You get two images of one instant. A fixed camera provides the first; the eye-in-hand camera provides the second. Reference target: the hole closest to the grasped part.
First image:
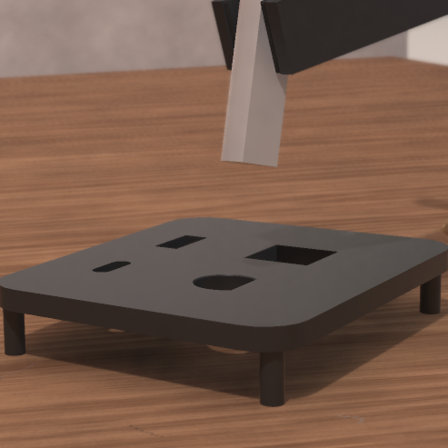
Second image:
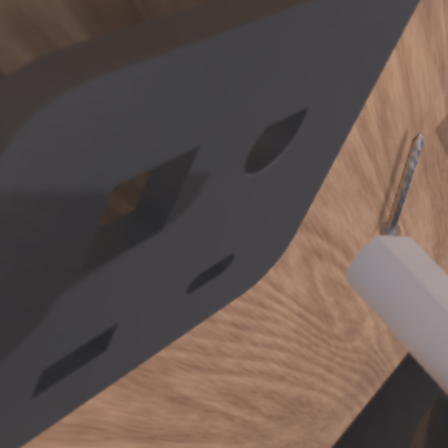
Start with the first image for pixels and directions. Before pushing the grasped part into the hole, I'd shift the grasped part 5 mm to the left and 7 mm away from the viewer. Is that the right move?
Not yet. That move goes the wrong way. Tilt the grasped part's tail end 6.9° to the left and 11.5° toward the viewer, pivoting on its leading end. Turn it 19.5° anticlockwise, as seen from its tail end. Move the grasped part 5 mm to the left and 7 mm toward the viewer. Then push it straight in.
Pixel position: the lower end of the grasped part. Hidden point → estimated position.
(249, 163)
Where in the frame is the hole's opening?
(225, 282)
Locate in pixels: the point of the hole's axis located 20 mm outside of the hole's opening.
(225, 195)
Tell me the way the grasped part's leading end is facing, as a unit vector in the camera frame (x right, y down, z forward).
[-0.11, 0.99, 0.03]
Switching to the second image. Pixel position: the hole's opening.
(277, 138)
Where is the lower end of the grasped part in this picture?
(379, 254)
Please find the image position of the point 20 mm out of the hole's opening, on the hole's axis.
(374, 215)
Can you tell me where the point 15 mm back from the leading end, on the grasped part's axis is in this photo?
(445, 325)
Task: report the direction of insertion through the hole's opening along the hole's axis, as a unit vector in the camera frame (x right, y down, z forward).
[-0.79, -0.60, 0.15]
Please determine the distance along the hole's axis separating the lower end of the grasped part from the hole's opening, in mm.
26 mm
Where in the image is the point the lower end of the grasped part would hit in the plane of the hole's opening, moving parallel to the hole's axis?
(248, 149)
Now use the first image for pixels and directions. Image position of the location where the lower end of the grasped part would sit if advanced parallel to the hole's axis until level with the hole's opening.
(249, 275)
